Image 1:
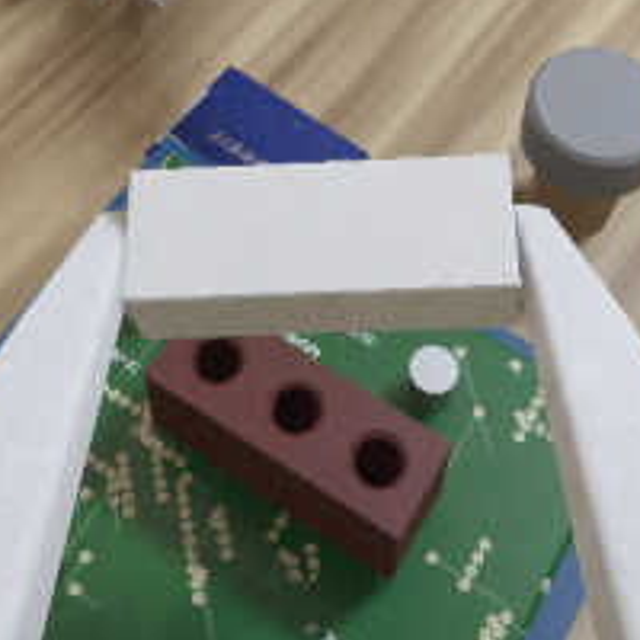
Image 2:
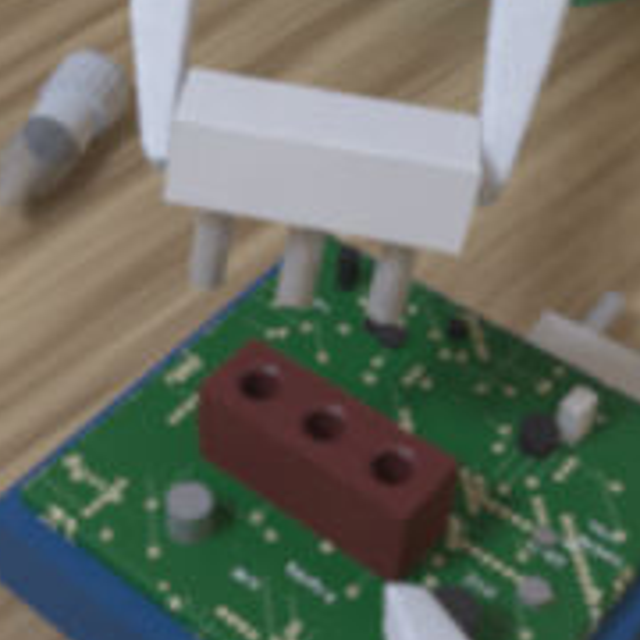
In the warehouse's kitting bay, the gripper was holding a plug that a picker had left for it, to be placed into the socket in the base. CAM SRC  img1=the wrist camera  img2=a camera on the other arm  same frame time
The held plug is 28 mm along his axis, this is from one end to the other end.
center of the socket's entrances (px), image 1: (295, 408)
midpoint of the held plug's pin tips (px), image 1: (341, 314)
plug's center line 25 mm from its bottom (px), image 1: (319, 236)
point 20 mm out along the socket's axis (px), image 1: (295, 337)
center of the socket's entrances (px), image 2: (324, 422)
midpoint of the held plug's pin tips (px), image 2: (294, 296)
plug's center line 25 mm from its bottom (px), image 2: (326, 136)
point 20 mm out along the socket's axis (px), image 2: (331, 327)
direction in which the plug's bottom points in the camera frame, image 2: [-0.09, 0.80, 0.59]
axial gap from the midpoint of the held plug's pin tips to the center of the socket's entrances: 25.4 mm
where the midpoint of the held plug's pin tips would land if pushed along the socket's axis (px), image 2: (289, 419)
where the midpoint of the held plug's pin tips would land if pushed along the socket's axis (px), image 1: (336, 406)
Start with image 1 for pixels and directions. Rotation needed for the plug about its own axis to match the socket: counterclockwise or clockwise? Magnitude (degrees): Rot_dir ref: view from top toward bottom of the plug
clockwise, 32°
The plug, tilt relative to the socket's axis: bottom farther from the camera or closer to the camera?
farther
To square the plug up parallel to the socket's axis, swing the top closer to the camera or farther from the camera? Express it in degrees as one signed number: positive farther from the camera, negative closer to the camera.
9
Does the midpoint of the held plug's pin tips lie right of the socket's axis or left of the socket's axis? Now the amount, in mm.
right, 5.1 mm
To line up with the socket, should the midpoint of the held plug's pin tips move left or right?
left
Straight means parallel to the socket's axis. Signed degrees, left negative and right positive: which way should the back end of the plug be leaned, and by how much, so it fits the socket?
+6°
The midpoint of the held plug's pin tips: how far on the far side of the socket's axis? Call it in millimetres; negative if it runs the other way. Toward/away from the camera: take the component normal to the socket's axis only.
0.3
